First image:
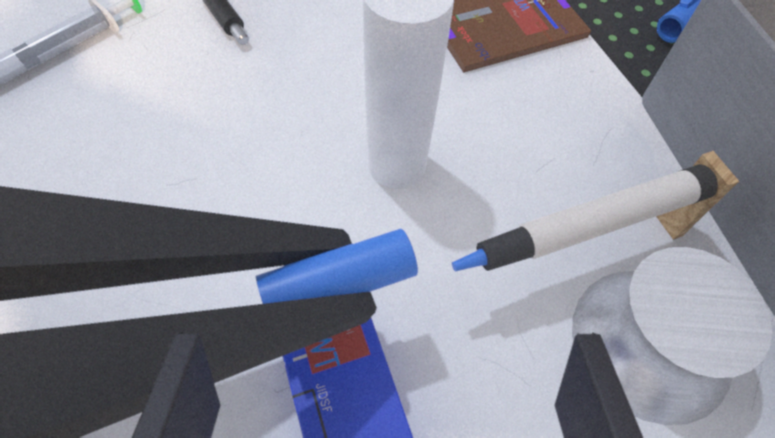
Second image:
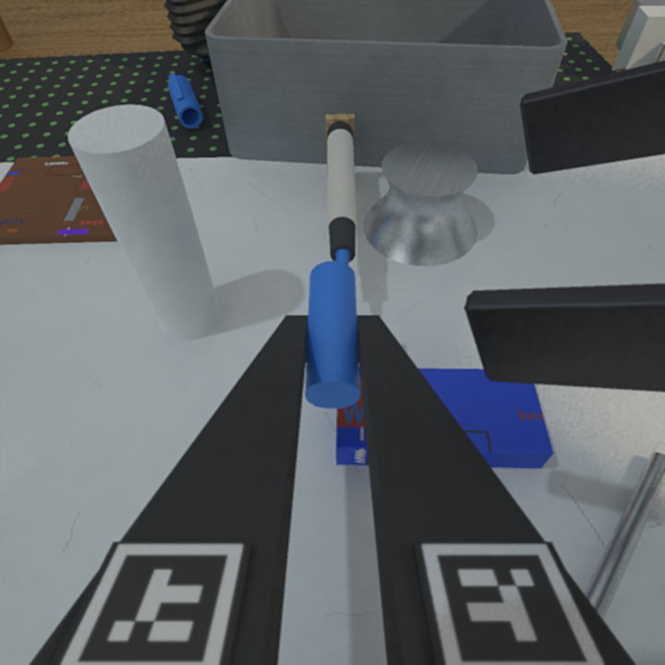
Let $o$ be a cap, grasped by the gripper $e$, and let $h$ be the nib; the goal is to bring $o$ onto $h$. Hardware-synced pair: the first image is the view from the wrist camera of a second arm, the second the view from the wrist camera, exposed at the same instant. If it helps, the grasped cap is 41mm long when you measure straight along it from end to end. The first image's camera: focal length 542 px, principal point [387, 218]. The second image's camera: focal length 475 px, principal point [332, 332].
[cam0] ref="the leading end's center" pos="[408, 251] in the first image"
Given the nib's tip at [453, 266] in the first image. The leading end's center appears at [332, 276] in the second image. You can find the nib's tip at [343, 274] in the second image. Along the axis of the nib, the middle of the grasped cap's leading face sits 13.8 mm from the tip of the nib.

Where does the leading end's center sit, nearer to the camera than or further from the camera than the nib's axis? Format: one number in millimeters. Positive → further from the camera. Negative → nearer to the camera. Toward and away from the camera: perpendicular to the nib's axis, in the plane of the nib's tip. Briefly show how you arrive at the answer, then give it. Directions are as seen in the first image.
The first image: leading end at [408, 251], nib at [453, 266]
The second image: leading end at [332, 276], nib at [343, 274]
Let g be the gap along the axis, d the offset away from the first image's camera, and s the offset downward in the first image
s ≈ -8.2 mm
In the first image it looks 10.2 mm out along the axis: 0.96 g + 0.29 d + 0.01 s = 10.2
In the second image it looks 0.7 mm out along the axis: 0.71 g + 0.65 d + 0.29 s = 0.7
Solving: g = 13.8 mm, d = -10.4 mm
Answer: -10.4
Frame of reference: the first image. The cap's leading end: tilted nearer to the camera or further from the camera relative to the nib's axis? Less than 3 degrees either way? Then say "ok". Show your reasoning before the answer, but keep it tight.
If it were straight, the cap would be seen about 77° from end-on
It's seen about 78° from end-on
Its back end leans 78 - 77 = 1° further from the camera, so its leading end points nearer to the camera
Answer: ok
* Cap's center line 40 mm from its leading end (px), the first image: [267, 299]
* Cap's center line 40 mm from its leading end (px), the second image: [332, 392]
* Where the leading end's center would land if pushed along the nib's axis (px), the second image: [332, 245]
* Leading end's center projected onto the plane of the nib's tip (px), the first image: [454, 236]
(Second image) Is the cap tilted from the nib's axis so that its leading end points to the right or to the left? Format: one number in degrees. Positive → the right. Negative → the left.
0
